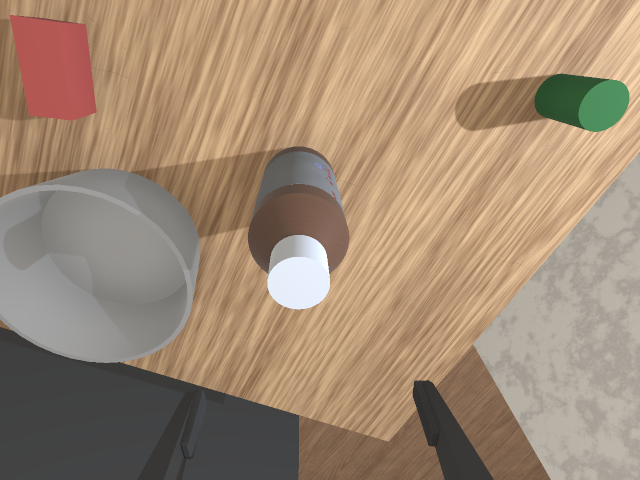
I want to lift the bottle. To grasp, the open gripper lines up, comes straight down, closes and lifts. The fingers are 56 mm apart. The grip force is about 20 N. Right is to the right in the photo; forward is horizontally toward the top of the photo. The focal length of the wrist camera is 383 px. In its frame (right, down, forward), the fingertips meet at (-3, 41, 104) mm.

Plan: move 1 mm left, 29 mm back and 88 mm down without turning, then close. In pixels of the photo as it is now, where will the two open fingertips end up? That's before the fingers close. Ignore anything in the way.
(248, 292) and (358, 289)

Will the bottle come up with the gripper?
No.

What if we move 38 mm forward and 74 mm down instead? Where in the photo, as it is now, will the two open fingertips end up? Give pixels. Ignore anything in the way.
(233, 172) and (374, 169)

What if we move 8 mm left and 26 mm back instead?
(190, 460) and (377, 450)

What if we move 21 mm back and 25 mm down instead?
(229, 378) and (387, 371)
